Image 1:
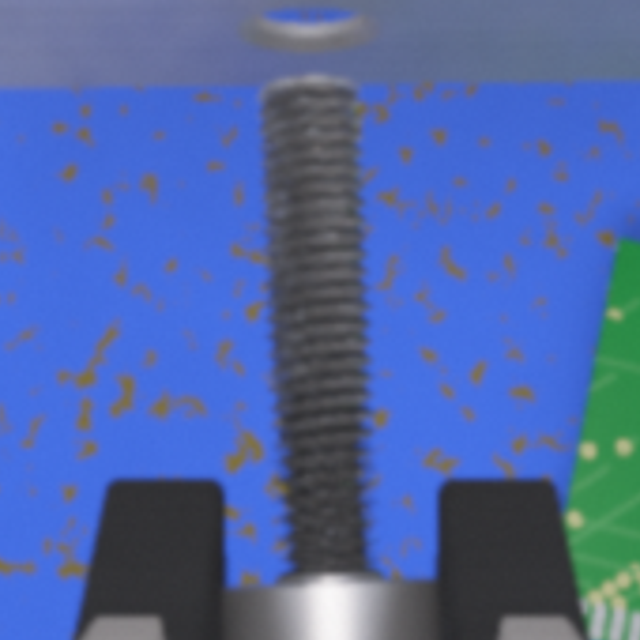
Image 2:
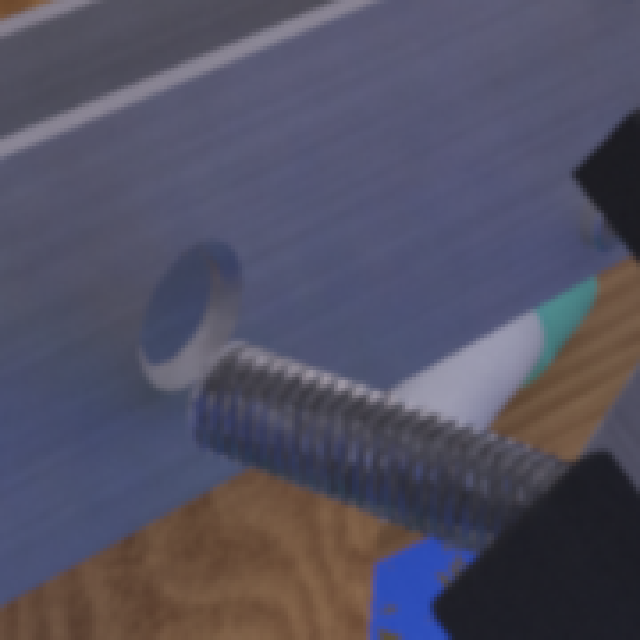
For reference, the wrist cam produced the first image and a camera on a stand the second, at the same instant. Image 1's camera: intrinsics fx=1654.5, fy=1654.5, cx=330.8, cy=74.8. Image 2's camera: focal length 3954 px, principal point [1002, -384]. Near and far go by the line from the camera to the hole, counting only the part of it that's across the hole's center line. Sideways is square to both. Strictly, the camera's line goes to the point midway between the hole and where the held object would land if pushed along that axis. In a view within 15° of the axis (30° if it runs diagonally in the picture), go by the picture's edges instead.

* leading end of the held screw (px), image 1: [309, 88]
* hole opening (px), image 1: [309, 31]
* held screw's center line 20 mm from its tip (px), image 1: [320, 355]
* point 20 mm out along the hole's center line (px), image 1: [311, 304]
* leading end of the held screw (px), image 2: [221, 394]
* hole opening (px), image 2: [192, 315]
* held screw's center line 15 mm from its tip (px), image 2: [399, 461]
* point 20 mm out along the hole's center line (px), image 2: [425, 405]
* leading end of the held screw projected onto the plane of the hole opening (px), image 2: [187, 381]
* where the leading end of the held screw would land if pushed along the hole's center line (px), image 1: [308, 50]

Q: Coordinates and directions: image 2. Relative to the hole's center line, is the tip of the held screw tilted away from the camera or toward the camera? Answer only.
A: toward

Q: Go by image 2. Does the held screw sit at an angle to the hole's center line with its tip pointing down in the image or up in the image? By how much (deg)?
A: down, 1 degree

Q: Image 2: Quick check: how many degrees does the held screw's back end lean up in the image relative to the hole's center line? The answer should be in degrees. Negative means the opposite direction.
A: 1

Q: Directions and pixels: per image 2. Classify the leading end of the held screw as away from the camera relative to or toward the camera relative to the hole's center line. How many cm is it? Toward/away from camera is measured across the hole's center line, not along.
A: away, 0.26 cm

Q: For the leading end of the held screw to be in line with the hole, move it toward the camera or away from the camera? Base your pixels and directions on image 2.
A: toward
